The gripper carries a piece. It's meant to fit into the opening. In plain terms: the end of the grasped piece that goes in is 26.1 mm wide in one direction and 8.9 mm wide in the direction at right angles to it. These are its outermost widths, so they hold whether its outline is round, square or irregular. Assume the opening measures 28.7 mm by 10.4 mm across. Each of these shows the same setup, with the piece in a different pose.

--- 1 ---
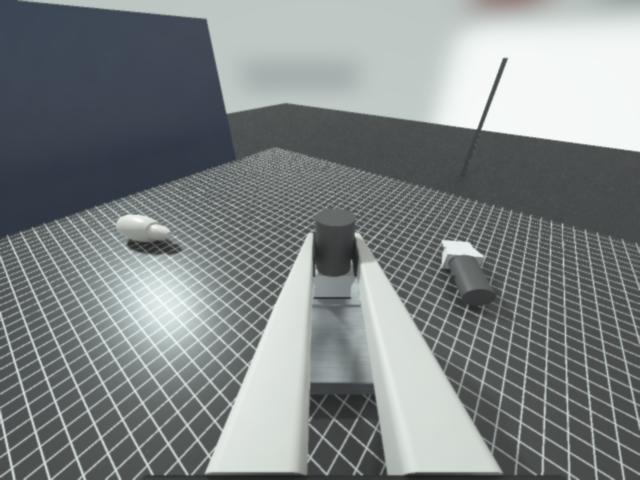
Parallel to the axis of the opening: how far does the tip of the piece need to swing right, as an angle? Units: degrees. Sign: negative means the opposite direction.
0
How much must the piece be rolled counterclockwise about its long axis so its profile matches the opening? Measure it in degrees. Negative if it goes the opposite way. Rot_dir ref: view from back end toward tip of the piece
0
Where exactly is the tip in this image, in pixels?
(332, 292)
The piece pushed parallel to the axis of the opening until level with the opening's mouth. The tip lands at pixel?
(332, 293)

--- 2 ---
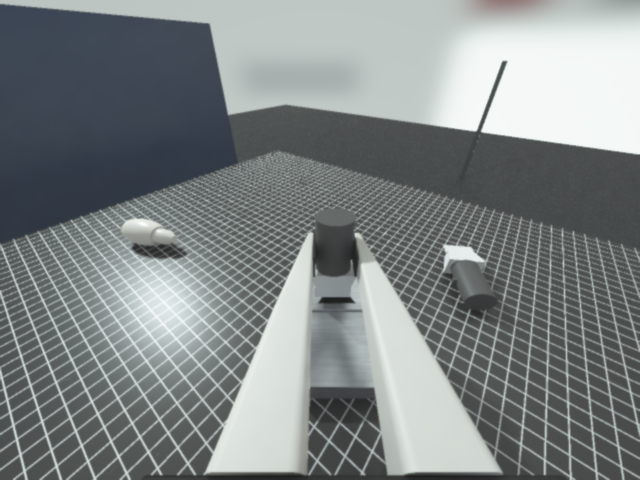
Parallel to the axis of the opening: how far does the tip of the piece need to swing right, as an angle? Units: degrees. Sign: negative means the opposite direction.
0
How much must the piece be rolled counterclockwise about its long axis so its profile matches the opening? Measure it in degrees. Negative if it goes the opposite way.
0
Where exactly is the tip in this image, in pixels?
(332, 292)
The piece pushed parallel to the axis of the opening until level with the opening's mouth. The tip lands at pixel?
(331, 297)

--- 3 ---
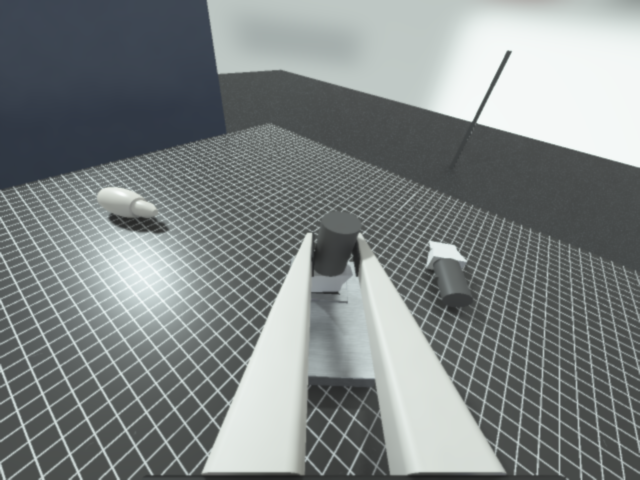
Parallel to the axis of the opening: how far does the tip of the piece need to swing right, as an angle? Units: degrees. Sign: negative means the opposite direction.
4
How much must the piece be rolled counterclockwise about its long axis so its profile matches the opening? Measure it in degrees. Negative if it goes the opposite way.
-9
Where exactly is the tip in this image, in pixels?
(322, 286)
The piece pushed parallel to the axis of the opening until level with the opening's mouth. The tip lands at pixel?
(322, 287)

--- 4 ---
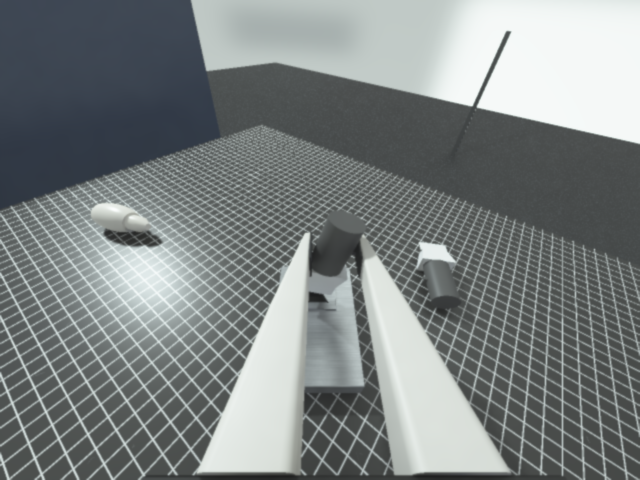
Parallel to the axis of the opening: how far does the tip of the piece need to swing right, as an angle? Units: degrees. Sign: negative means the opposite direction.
14
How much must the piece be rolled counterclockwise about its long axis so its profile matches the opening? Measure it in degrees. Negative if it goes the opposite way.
1
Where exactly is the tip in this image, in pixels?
(314, 287)
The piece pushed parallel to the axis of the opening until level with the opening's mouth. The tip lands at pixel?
(313, 296)
